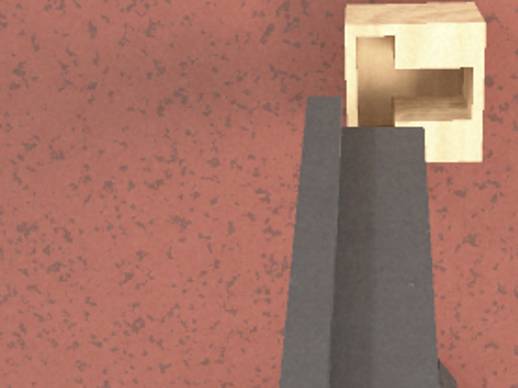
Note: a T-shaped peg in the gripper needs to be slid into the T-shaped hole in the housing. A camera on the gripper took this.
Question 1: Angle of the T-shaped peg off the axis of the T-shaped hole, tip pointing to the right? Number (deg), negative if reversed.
1
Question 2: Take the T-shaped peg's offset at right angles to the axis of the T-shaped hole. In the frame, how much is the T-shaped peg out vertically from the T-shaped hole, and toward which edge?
5.3 mm, toward the bottom edge
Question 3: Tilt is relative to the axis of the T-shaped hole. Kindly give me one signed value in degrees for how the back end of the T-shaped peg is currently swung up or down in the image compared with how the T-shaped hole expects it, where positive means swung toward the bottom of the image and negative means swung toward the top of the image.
+16°
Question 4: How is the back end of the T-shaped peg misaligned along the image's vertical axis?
Tilted down
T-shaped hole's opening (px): (415, 95)
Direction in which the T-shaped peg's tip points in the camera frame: [0.01, -0.69, 0.72]
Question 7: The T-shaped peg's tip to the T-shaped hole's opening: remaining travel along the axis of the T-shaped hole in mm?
Hard to tell when looking along the axis: roughly 8 to 26 mm. A side view would settle it.
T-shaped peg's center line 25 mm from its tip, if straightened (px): (366, 197)
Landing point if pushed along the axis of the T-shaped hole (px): (366, 129)
